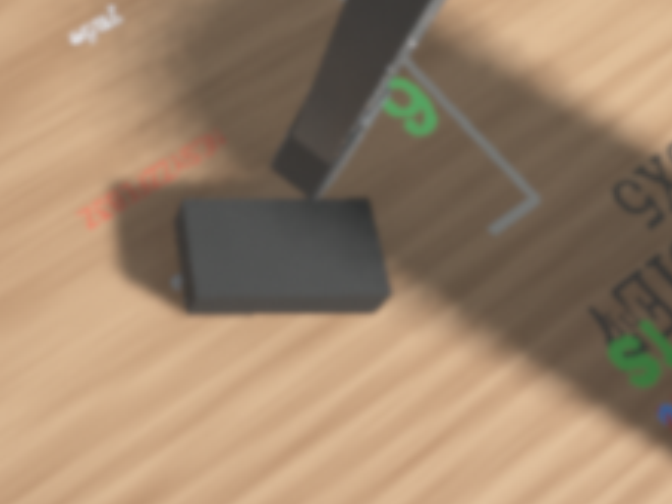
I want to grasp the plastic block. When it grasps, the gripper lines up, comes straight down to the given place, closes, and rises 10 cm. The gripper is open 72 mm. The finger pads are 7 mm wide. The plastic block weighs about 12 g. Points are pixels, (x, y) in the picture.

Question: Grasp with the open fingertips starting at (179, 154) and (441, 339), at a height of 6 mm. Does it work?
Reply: Yes
